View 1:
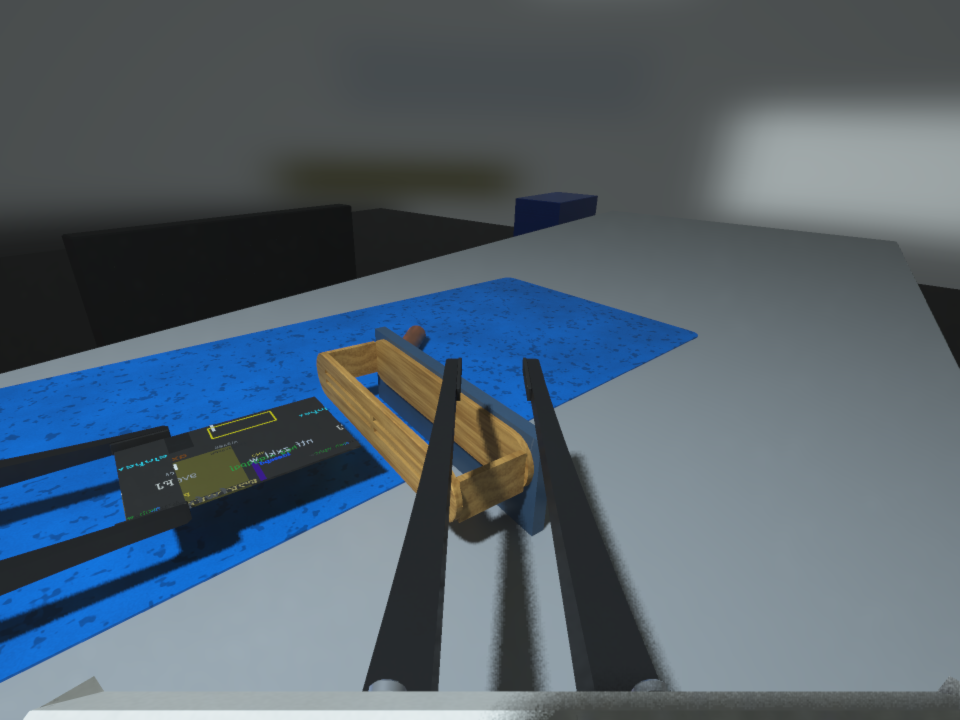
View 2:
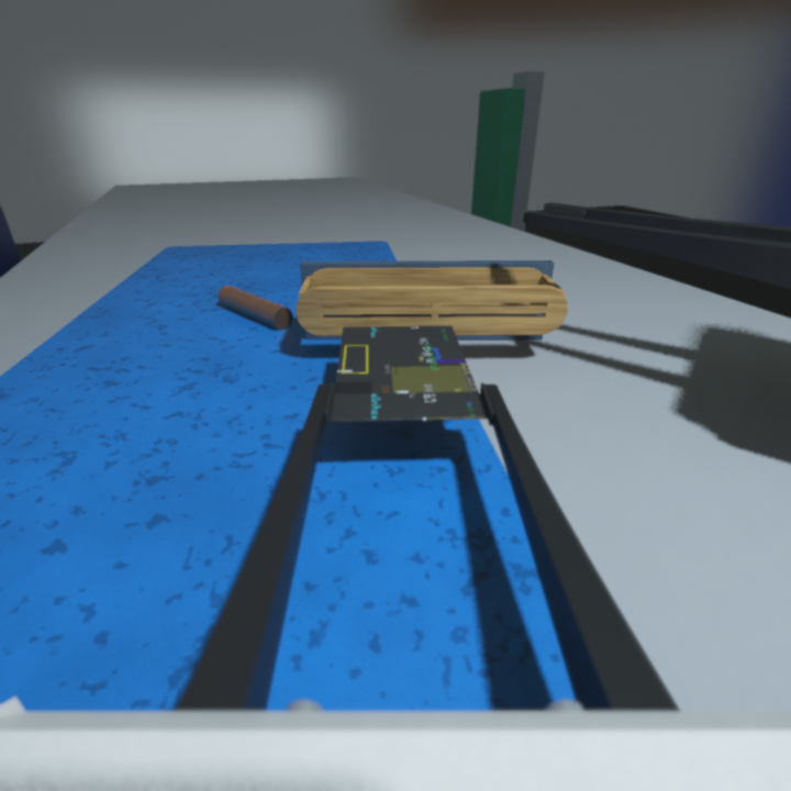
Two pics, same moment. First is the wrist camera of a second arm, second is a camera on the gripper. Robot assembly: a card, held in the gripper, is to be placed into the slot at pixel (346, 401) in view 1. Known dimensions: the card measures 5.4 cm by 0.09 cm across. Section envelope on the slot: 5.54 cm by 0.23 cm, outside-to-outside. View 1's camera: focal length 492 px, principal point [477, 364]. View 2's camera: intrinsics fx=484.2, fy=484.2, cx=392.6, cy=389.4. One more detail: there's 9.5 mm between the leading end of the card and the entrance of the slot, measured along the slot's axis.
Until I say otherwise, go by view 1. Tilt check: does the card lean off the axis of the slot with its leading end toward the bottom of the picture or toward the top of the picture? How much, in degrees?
up, 1°
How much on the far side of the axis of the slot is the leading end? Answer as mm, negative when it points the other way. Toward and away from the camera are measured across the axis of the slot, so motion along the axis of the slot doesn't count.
-7.5
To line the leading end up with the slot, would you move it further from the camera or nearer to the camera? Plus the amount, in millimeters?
further, 7.5 mm
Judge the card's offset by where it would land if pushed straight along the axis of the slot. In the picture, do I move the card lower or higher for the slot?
Move it higher in the picture.
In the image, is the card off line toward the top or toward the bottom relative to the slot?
Toward the bottom
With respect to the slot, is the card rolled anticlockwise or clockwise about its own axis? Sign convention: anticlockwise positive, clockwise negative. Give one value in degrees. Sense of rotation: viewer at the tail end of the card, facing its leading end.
0
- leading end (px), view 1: [336, 419]
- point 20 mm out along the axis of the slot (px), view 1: [306, 412]
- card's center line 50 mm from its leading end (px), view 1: [222, 455]
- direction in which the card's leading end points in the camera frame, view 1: [0.79, -0.24, 0.56]
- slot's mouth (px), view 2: [377, 316]
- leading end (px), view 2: [397, 327]
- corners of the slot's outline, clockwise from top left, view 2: [323, 314], [431, 314], [431, 318], [323, 319]
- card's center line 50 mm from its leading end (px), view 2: [403, 372]
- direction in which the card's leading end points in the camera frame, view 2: [-0.04, -0.48, 0.88]
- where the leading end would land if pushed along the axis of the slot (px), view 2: [397, 320]
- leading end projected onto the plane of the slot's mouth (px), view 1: [355, 413]
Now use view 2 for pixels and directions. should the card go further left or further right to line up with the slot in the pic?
further left
